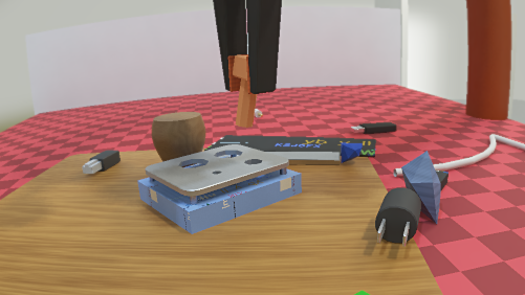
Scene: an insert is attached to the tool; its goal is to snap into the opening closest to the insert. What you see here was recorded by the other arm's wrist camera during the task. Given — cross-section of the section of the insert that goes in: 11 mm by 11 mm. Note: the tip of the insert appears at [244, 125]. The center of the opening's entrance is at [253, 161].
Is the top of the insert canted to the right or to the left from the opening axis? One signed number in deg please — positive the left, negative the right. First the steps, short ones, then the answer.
Leading end at [244, 125]
20 mm back along its center line: [248, 95]
If it were straight, that would be at [242, 94]
The difference has a component of 5.6 px to the right
At about 1.56 px/mm, that's 5.6 / 1.56 = 3.6 mm
Its top leans asin(3.6 / 20) = 10° that way, so its leading end points to the left
So: -10
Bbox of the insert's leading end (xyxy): [235, 122, 252, 127]
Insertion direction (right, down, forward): [0.03, 0.94, 0.35]
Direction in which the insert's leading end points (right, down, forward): [-0.15, 0.92, 0.36]
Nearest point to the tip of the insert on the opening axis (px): [251, 123]
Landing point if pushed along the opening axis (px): [246, 163]
